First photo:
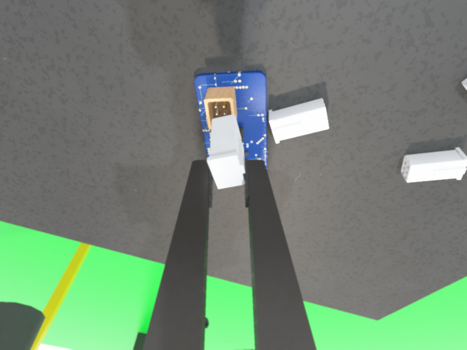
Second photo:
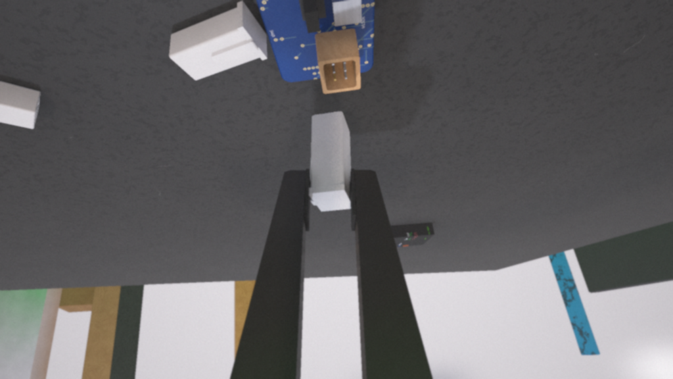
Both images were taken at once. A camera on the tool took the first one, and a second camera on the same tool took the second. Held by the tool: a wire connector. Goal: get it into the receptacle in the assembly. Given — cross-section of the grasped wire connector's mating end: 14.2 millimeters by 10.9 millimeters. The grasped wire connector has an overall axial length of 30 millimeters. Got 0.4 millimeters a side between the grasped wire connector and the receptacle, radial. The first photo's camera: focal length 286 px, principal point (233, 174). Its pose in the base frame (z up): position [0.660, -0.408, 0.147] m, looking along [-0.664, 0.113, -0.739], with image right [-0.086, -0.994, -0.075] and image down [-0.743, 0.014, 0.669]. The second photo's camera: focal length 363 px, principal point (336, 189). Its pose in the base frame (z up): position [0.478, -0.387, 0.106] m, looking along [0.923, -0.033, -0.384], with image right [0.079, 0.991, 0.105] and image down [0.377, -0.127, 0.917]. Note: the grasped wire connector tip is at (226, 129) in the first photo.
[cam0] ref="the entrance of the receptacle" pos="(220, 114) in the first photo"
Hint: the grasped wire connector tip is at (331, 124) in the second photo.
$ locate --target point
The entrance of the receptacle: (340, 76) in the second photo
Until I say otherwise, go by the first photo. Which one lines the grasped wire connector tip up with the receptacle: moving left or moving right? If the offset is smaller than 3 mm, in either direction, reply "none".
Left

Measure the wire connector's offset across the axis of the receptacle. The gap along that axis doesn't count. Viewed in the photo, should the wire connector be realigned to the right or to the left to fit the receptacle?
Left

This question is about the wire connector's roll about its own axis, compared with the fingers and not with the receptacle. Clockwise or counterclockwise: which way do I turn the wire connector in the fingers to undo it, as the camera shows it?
clockwise

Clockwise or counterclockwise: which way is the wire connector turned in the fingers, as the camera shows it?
counterclockwise

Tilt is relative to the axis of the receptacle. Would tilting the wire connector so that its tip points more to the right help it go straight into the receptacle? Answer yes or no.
yes

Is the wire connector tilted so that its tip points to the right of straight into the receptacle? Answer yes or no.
no

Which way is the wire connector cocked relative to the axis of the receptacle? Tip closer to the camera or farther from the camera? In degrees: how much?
Closer, 0.6 degrees

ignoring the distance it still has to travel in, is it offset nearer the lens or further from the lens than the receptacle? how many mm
nearer the lens, 4.1 mm

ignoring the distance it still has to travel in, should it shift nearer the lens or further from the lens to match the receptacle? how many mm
further from the lens, 4.1 mm

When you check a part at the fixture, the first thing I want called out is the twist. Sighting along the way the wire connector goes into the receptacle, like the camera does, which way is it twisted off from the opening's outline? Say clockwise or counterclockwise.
counterclockwise

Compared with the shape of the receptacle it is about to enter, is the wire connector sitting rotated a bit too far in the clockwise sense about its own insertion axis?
No
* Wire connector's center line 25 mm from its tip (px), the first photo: (226, 164)
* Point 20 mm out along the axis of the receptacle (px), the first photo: (215, 136)
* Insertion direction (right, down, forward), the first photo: [0.07, -0.67, 0.74]
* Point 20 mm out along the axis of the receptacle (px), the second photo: (346, 122)
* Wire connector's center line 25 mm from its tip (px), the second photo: (331, 188)
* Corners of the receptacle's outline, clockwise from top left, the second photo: (322, 64), (355, 59), (356, 86), (326, 91)
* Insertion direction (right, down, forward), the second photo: [-0.10, -0.92, 0.38]
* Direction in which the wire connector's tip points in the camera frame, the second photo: [-0.01, -0.91, 0.41]
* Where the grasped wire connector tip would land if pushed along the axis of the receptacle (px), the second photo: (326, 83)
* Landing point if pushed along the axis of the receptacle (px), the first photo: (230, 109)

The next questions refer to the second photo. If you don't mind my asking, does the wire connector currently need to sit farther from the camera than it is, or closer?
closer

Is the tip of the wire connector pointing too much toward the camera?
No
